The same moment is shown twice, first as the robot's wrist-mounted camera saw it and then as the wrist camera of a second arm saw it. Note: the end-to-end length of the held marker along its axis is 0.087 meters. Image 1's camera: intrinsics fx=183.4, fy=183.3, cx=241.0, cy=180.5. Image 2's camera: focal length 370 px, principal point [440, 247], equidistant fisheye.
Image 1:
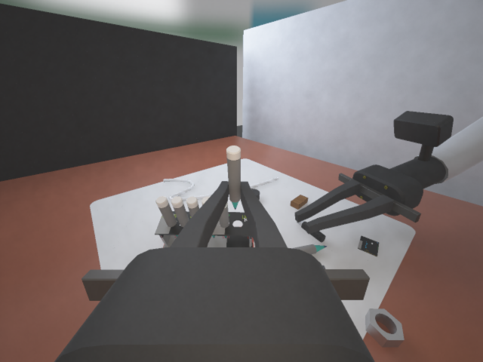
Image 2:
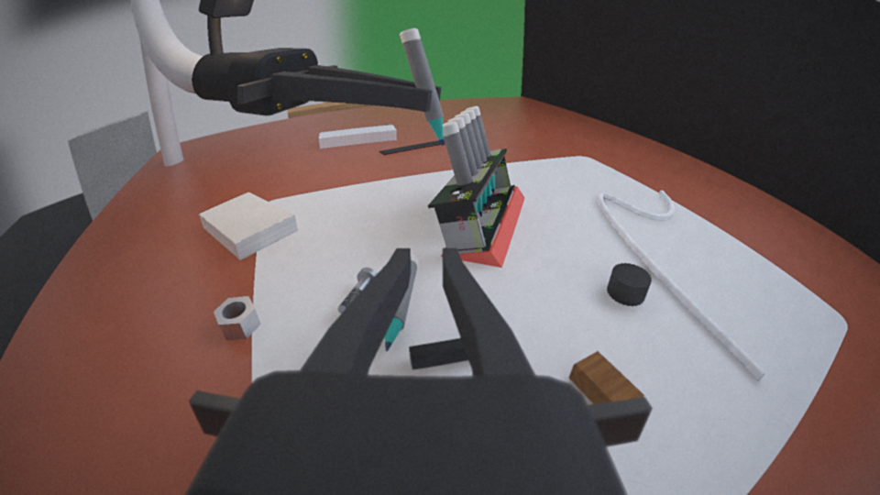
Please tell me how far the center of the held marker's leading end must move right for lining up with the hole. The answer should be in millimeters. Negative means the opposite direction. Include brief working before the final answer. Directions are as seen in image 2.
Leading end at [443, 145], hole at [458, 190]
Gap along the axis ≈ 35.1 mm
Pushed straight in, it lands at [455, 189]
Its miss has a component of 2.3 px left
Scale that way ≈ 1.33 px/mm
Offset = 2.3 / 1.33 = 1.7 mm
=> 1.7
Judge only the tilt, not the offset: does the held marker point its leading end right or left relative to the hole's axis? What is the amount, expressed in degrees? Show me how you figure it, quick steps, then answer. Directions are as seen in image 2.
Leading end at [443, 145]
50 mm back along its center line: [423, 79]
If it were straight, that would be at [423, 79]
The difference has a component of 0.0 px right
At about 1.43 px/mm, that's 0.0 / 1.43 = 0.0 mm
Its rear end leans asin(0.0 / 50) = 0° that way
=> 0°
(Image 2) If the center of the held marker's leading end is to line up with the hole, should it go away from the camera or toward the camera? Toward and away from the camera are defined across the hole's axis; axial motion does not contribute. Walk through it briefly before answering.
Image 2: leading end at [443, 145], hole at [458, 190]
Image 1: leading end at [235, 209], hole at [237, 223]
Let g be the gap along the axis, d the offset away from image 2's camera, and s the offset to the right in image 2
s ≈ -1.7 mm
In image 2 it looks 34.5 mm out along the axis: 0.95 g + 0.3 d = 34.5
In image 1 it looks -2.6 mm across the axis (right is positive): -0.94 d - 0.33 s = -2.6
Solving: g = 35.3 mm, d = 3.4 mm
=> Toward
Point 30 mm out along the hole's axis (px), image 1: [237, 210]
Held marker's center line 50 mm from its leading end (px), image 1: [234, 179]
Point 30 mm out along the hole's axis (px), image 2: [447, 152]
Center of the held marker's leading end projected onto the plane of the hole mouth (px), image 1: [235, 225]
